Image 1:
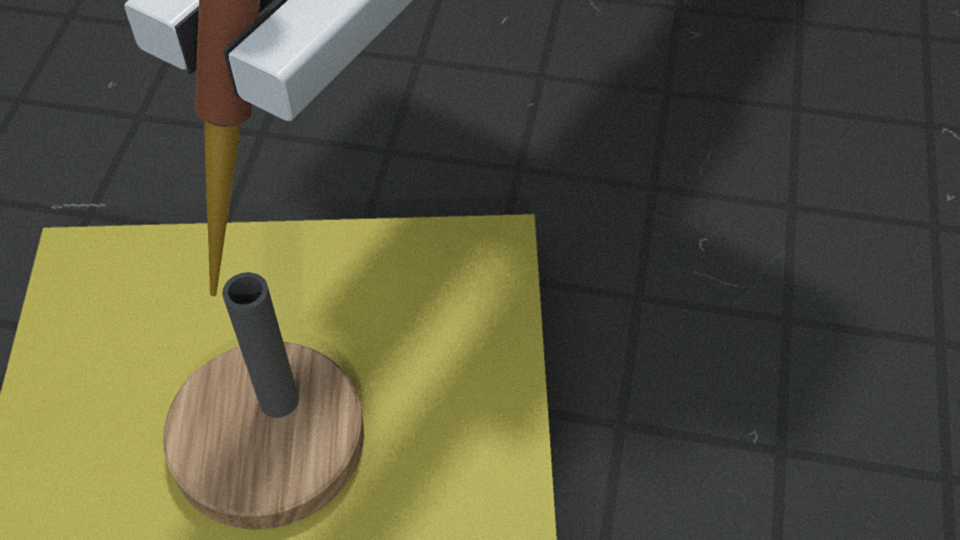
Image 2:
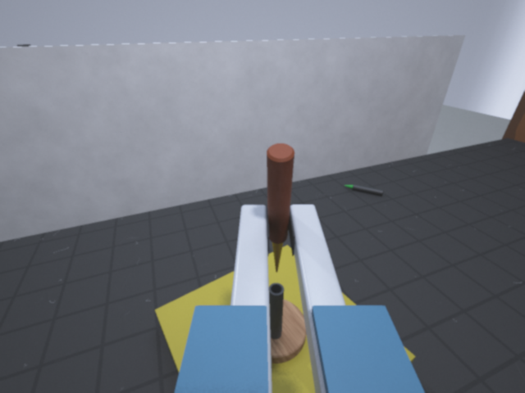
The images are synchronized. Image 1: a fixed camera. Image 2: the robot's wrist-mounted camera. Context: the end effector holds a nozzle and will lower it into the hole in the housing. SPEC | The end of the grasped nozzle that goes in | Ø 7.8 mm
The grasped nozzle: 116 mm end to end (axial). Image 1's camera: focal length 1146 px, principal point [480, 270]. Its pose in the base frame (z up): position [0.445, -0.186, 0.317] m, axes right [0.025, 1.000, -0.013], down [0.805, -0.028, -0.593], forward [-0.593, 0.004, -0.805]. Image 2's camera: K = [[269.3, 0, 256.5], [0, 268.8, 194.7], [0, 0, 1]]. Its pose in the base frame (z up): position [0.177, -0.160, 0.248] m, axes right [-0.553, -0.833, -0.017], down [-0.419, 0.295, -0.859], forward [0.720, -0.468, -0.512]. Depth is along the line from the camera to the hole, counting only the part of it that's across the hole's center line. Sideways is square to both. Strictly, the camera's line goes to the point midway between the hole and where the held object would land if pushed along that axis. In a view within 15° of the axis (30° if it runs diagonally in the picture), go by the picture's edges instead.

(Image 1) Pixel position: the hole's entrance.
[245, 290]
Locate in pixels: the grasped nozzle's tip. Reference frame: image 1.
[213, 294]
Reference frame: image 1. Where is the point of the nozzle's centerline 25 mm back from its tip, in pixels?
[218, 208]
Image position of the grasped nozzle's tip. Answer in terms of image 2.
[276, 271]
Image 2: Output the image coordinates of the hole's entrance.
[276, 288]
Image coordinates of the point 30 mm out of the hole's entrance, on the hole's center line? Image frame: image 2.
[277, 258]
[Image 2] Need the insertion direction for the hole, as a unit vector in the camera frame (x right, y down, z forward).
[0.02, 0.86, 0.51]
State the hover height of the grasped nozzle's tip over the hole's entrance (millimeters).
8
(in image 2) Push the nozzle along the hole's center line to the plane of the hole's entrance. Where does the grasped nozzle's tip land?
[276, 279]
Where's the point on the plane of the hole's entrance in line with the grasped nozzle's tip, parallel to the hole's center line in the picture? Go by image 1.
[220, 314]
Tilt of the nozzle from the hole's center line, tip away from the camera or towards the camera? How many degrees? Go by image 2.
19 deg away
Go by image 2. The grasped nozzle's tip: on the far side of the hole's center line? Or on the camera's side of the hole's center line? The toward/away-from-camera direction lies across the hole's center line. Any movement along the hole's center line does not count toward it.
far side
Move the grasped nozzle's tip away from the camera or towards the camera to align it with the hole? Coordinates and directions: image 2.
towards
